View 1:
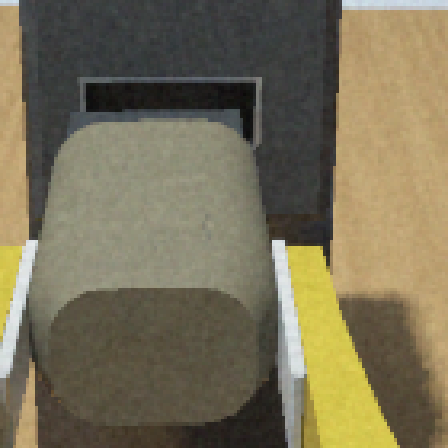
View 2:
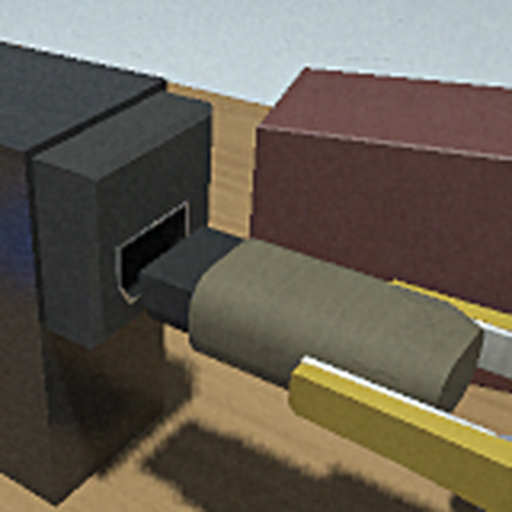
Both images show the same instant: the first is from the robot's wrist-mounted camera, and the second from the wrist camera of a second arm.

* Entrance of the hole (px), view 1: (170, 131)
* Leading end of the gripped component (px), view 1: (156, 156)
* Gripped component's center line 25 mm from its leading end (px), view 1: (155, 238)
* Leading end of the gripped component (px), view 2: (171, 274)
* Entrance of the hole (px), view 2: (154, 255)
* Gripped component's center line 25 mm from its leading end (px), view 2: (295, 320)
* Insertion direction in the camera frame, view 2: [-0.75, -0.34, 0.57]
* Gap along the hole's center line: 5 mm
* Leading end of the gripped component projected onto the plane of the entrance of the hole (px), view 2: (148, 265)
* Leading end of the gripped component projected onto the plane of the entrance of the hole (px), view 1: (156, 142)
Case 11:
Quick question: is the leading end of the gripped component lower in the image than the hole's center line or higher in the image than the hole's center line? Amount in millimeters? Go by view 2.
2 mm lower
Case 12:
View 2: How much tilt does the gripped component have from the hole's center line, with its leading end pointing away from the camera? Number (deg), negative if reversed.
0
